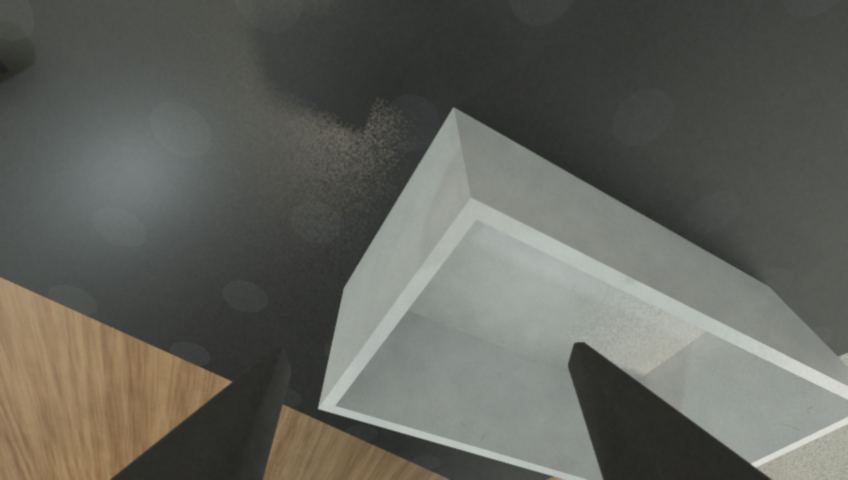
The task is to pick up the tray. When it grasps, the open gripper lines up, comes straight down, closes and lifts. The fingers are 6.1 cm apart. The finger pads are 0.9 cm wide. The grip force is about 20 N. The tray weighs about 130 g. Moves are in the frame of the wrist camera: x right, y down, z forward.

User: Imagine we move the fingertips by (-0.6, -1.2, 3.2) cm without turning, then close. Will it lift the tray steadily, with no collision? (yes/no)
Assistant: yes

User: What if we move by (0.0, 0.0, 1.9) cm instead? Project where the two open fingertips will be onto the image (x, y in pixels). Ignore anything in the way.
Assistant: (311, 338) and (545, 334)

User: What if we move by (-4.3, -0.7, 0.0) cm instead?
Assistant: (88, 327) and (370, 321)
